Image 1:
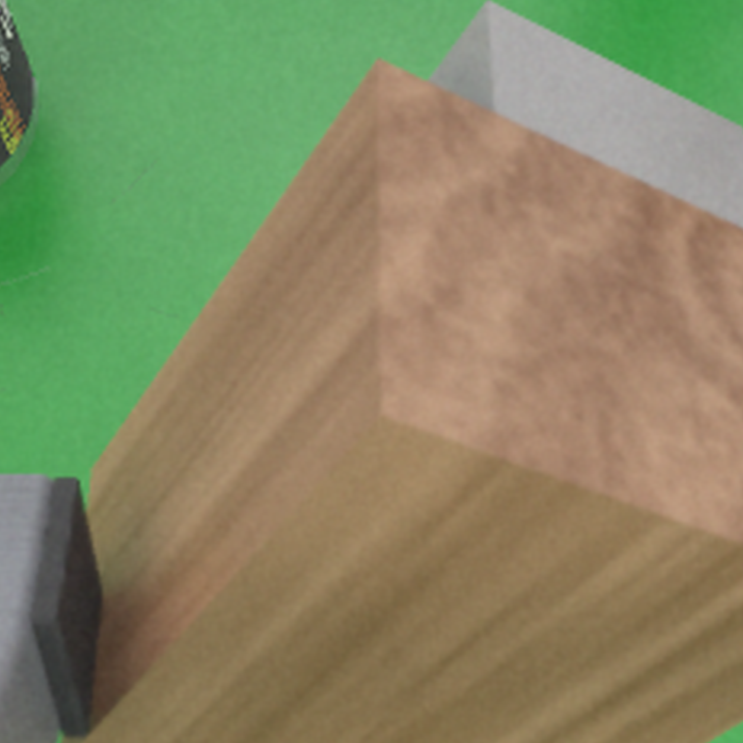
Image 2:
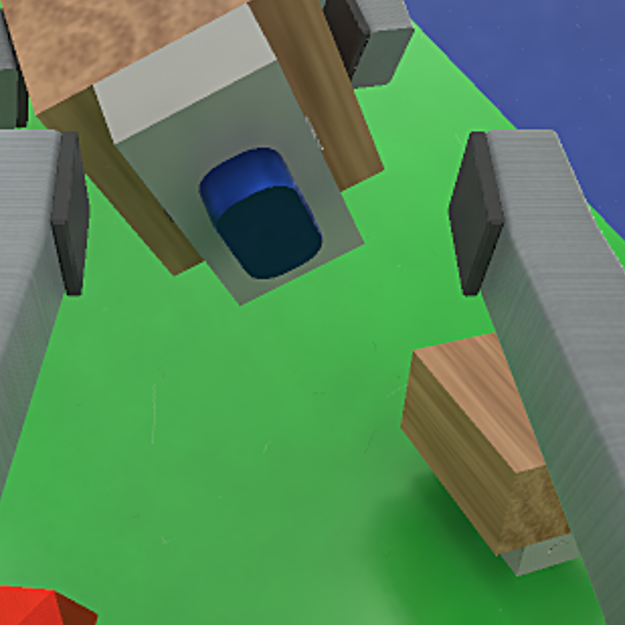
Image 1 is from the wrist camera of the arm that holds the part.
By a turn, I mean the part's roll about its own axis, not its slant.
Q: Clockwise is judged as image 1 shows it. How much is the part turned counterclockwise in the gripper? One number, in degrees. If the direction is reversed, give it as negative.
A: -30
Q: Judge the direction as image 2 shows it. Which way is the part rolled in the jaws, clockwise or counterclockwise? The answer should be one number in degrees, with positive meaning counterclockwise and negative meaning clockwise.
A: 30
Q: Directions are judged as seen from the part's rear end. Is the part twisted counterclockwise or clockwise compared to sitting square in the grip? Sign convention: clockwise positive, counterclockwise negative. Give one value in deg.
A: 30
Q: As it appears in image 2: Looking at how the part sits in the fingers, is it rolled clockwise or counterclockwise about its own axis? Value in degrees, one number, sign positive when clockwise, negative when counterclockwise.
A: -30
